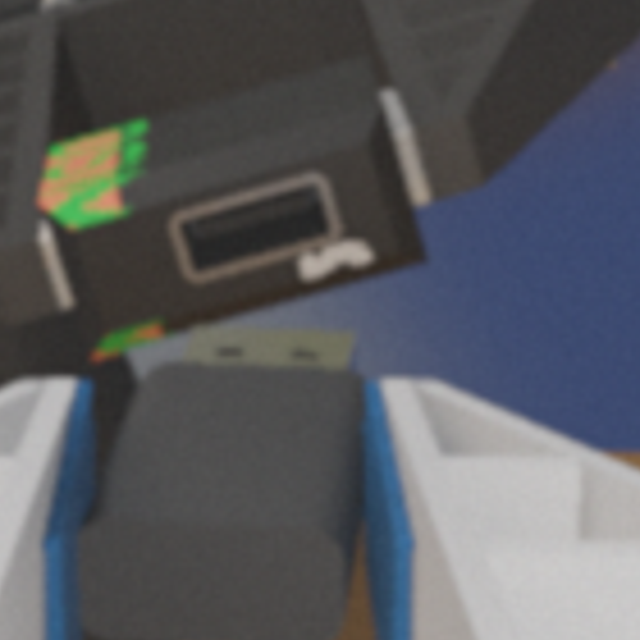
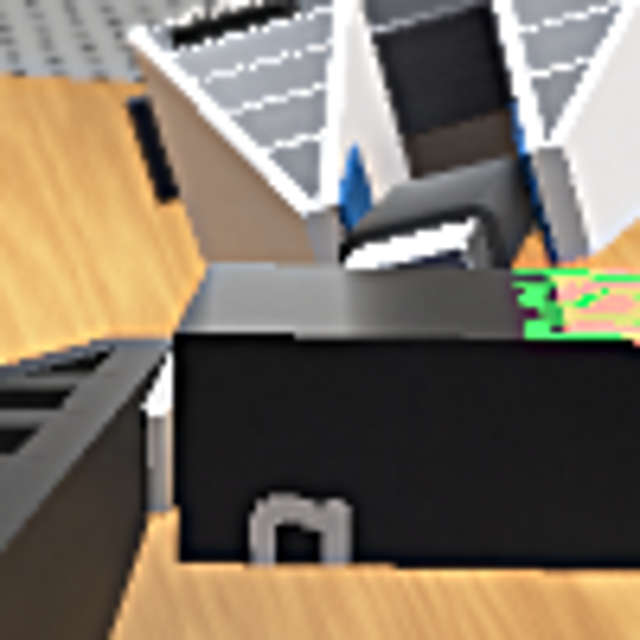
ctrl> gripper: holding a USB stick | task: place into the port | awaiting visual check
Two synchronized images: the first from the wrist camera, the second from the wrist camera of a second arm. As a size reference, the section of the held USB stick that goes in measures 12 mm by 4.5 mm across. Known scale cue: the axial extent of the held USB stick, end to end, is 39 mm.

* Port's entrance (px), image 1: (255, 228)
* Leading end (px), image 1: (275, 356)
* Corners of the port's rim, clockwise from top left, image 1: (176, 221), (317, 180), (334, 234), (193, 275)
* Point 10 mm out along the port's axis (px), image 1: (259, 259)
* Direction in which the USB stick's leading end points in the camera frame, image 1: [0.12, -0.31, 0.94]
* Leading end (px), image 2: (404, 284)
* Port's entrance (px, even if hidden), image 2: (400, 352)
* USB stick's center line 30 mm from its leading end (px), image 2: (450, 222)
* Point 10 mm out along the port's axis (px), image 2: (402, 320)
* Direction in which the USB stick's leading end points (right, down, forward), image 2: [-0.17, 0.23, -0.96]
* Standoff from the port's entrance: 31 mm
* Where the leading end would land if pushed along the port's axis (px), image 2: (398, 374)
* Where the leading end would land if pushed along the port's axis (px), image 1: (261, 245)
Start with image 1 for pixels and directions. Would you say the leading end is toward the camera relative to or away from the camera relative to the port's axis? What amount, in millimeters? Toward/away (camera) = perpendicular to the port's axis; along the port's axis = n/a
Away, 2 mm
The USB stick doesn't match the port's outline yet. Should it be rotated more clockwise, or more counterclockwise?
It should be rotated more counterclockwise.
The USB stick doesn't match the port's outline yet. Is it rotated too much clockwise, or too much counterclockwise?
It's rotated too much clockwise.
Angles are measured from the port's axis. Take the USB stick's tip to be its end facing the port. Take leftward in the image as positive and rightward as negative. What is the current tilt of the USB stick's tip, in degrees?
-8°
